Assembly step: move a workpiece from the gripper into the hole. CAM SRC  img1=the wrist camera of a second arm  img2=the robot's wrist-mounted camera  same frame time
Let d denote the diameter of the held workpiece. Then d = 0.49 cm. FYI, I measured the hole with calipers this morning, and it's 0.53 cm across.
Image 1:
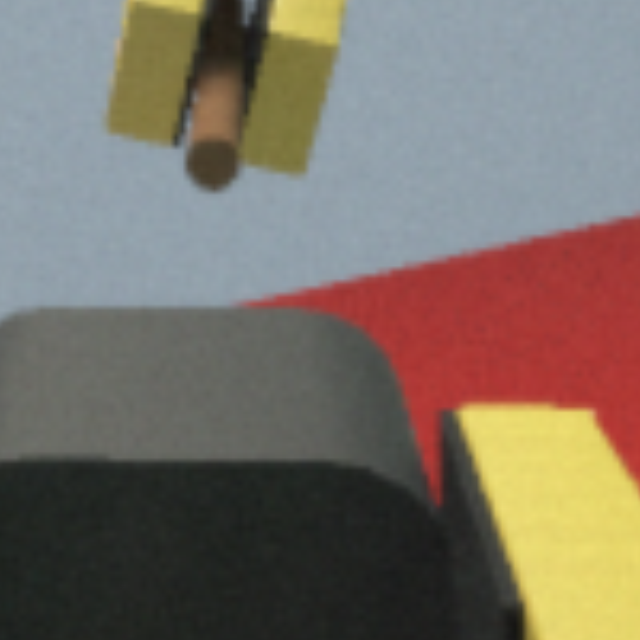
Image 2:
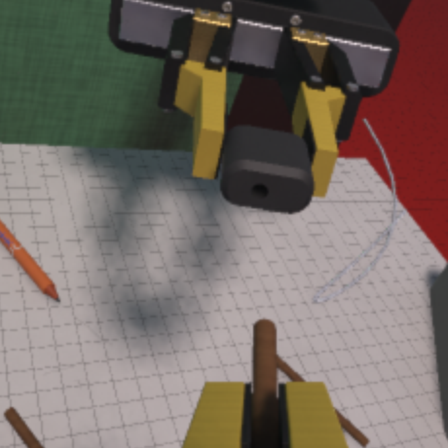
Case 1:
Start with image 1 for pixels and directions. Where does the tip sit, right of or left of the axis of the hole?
Right

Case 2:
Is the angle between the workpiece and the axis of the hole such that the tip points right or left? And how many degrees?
Left, 2.6 deg

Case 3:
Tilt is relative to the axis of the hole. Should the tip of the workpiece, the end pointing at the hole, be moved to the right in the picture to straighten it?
Yes

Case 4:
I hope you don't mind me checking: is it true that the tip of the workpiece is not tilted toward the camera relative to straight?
Yes

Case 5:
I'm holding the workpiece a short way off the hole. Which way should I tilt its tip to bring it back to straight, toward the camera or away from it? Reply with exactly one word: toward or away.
toward

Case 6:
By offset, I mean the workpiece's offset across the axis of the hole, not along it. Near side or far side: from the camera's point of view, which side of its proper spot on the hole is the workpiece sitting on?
Near side

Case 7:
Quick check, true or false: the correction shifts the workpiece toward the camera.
False
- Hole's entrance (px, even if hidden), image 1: x=213, y=435
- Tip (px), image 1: x=213, y=163
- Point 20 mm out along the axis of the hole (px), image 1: x=208, y=327
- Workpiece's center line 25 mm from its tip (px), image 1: x=219, y=91
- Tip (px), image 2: x=264, y=328
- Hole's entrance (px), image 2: x=259, y=191
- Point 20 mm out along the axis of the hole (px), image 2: x=261, y=230
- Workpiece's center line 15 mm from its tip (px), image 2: x=264, y=380
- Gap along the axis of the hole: 59 mm
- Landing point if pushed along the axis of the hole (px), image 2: x=257, y=186
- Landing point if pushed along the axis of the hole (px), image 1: x=230, y=408

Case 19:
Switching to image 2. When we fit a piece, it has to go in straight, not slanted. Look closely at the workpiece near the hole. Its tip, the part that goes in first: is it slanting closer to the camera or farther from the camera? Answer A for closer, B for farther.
B

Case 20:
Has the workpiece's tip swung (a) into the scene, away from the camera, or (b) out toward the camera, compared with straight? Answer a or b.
a
